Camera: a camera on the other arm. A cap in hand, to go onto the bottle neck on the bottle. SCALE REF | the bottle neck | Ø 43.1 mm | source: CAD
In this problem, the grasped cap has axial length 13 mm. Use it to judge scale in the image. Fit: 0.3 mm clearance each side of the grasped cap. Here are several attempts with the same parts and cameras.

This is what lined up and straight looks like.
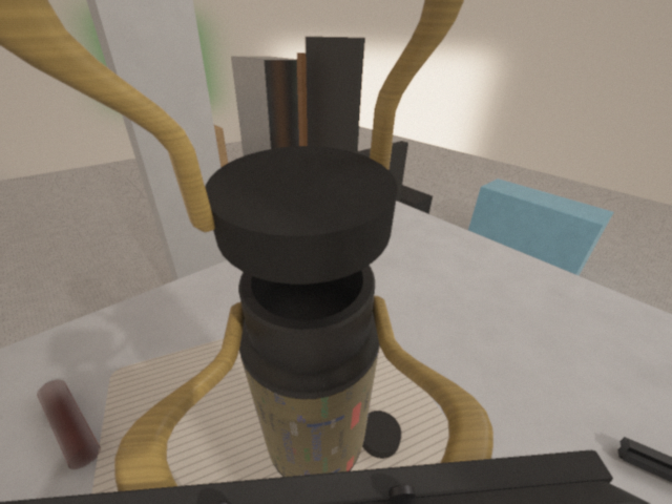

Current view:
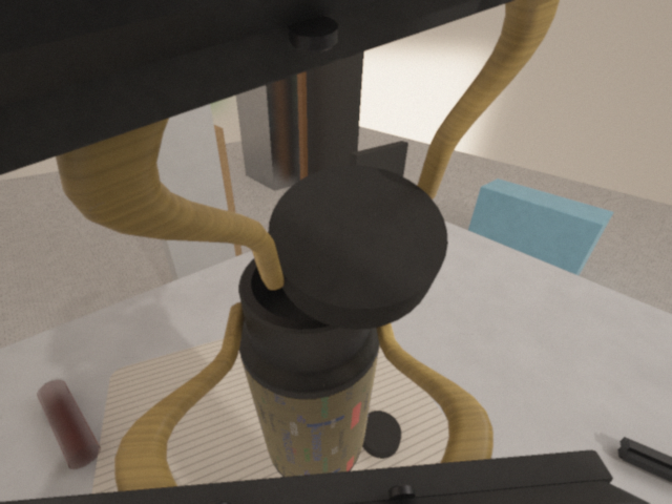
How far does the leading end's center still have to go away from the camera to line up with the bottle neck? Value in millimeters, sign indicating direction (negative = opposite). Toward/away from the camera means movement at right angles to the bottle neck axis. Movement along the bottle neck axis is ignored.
-1

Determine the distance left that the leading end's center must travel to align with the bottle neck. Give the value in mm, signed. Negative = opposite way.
14

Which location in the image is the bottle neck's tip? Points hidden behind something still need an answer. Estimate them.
(307, 276)

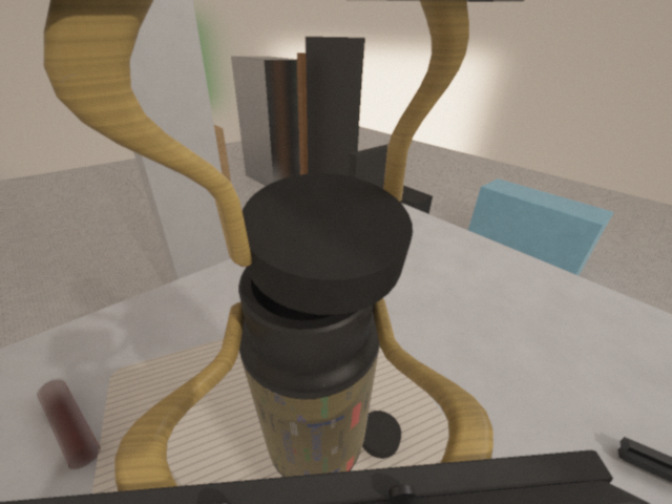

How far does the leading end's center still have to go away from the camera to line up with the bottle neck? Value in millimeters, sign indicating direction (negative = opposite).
-2

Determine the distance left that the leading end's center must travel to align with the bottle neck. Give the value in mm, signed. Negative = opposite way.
6

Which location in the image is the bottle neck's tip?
(307, 276)

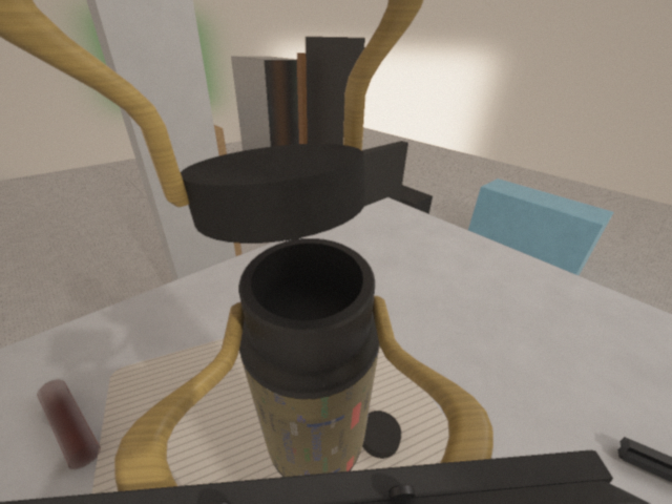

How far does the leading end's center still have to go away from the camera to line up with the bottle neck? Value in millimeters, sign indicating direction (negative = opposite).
-6

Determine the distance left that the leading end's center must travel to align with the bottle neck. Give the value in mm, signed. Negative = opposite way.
-6

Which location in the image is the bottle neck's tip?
(307, 276)

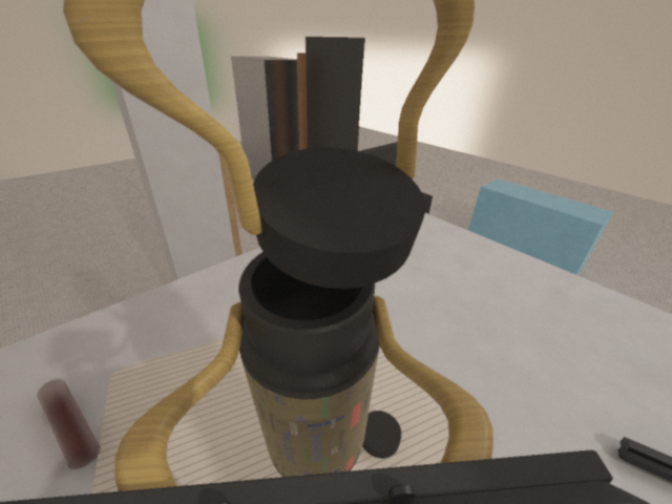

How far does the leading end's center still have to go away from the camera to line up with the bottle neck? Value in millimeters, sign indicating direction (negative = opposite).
-6

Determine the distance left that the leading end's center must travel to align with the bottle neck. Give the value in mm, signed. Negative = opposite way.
9

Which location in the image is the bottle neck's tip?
(307, 276)

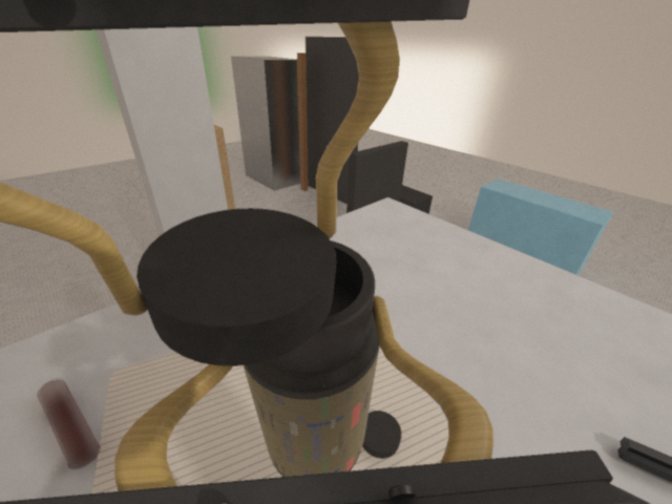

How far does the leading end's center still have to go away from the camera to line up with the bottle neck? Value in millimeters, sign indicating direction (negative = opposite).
8

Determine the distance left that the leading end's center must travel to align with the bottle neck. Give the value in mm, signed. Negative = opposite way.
-18

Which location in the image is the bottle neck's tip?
(307, 276)

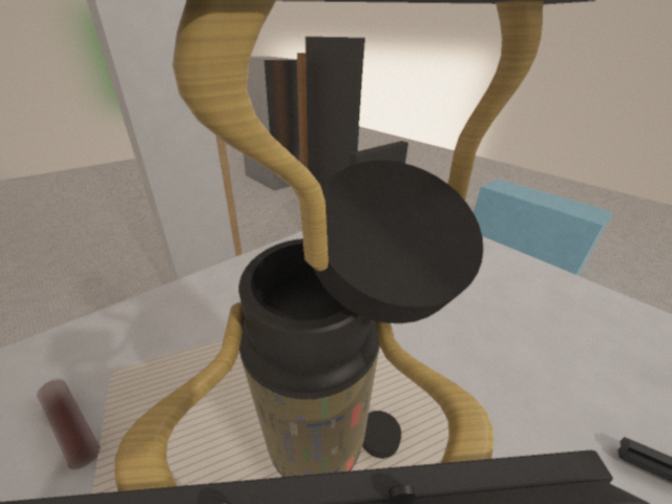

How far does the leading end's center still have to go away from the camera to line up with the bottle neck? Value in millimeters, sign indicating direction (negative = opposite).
-5

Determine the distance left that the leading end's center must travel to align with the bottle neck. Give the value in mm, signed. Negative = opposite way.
24

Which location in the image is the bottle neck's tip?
(307, 276)

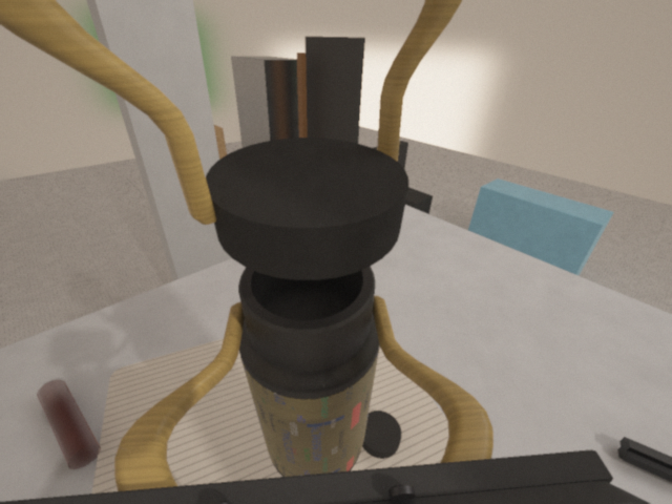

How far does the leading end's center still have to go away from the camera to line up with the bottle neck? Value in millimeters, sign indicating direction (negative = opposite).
3

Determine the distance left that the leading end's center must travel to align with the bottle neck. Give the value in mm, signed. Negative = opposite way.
1

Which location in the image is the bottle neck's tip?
(307, 276)
